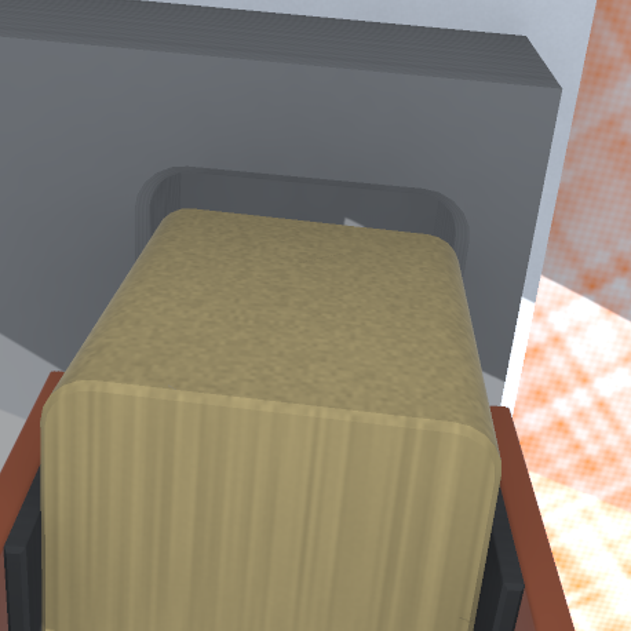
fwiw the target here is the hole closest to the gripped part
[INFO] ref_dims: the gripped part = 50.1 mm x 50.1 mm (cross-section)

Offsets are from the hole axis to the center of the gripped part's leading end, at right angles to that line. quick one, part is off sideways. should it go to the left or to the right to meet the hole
to the left
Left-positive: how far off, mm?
-1 mm
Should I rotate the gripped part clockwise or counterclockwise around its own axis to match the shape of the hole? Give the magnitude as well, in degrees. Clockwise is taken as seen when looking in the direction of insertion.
0 deg
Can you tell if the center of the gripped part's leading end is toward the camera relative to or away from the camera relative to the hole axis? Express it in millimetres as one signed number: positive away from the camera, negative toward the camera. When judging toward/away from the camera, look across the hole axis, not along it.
3
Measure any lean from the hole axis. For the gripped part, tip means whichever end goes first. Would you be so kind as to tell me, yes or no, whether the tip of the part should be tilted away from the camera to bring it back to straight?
No
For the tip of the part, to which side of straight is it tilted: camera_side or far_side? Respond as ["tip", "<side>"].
["tip", "far_side"]
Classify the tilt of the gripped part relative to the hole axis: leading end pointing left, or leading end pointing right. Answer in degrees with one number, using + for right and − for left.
1
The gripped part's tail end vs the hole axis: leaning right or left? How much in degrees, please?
Left, 1 deg
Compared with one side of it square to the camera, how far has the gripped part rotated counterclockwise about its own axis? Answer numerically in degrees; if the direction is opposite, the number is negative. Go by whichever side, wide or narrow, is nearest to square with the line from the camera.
4
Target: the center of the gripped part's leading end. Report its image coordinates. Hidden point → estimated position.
[297, 354]
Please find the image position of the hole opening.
[293, 322]
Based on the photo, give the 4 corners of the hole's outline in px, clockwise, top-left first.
[146, 173], [463, 203], [423, 454], [145, 427]
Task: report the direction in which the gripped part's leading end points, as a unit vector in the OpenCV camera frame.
[0.06, -0.28, 0.96]
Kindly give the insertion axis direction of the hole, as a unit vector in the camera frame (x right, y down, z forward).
[0.05, -0.36, 0.93]
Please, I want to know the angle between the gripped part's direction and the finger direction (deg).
5 deg
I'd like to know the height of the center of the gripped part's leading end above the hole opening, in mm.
5 mm
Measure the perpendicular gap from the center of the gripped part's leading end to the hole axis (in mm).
3 mm
